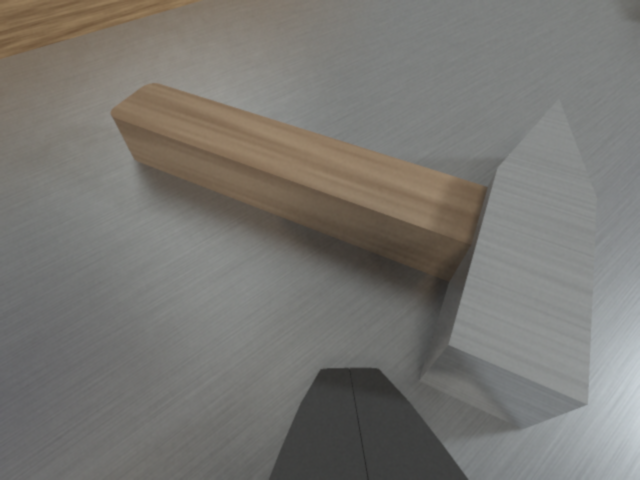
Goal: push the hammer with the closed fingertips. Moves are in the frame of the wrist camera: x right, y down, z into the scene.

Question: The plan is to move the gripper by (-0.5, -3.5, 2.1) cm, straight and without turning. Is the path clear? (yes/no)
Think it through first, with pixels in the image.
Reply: Path of the gripper's tip: (348, 376) to (329, 252)
Height above the table: 0.7 cm to 1.0 cm
Nothing is in the way.
Answer: yes
